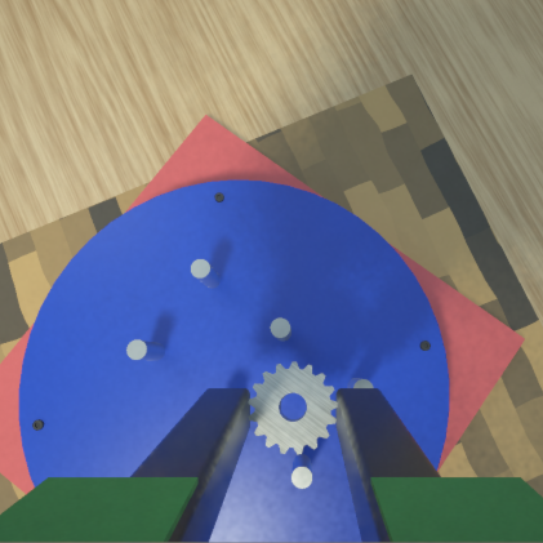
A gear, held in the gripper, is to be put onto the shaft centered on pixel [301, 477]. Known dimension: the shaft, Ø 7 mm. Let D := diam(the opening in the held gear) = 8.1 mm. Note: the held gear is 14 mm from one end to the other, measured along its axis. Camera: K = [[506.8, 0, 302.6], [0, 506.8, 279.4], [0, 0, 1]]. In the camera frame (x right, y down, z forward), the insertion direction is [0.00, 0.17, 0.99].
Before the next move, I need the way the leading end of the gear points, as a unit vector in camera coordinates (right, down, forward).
[0.00, 0.22, 0.98]
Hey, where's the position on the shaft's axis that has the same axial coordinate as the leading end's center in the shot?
[301, 489]
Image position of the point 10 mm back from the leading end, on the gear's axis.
[293, 406]
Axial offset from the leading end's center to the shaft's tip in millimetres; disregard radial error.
Hard to tell when looking along the axis: about 14 to 33 mm. A look from the side would help.
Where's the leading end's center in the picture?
[293, 406]
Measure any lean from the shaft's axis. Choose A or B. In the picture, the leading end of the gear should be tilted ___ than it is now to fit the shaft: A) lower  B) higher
B
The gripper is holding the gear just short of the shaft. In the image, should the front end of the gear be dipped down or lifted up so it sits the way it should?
up
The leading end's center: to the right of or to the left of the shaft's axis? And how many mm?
Left, 2.6 mm
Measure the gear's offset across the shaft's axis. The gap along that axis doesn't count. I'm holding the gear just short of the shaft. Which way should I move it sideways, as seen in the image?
Right.
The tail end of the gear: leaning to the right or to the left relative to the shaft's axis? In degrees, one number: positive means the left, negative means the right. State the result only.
0
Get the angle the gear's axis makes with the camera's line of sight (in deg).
2°
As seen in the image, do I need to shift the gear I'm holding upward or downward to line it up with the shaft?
downward
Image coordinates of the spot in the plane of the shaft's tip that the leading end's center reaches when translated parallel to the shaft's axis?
[294, 402]
